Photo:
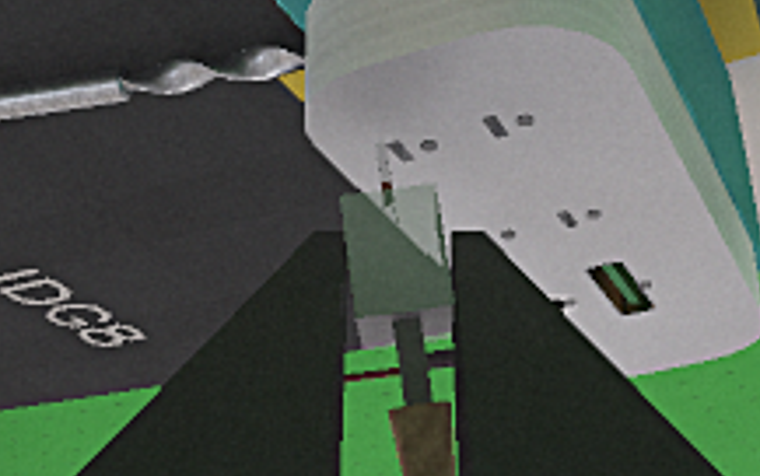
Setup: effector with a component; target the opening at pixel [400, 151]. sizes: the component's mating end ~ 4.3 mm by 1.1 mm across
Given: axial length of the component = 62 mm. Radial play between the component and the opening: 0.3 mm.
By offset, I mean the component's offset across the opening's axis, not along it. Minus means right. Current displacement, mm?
2.2 mm
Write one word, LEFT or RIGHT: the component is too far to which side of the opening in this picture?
LEFT
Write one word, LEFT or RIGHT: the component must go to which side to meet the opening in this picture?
RIGHT
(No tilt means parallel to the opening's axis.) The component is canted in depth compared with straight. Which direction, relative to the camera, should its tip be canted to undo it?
Away from the camera
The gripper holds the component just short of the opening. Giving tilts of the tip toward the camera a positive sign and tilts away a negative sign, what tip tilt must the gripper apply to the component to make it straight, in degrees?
-6°
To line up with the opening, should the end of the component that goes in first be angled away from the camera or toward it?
away
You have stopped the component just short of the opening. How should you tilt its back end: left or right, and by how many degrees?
Left, 6°
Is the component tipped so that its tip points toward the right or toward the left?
Its tip points toward the left.
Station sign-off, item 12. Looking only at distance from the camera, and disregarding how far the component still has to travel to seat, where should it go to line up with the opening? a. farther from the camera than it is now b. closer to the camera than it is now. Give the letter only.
a
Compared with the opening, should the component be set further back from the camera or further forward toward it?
Further back
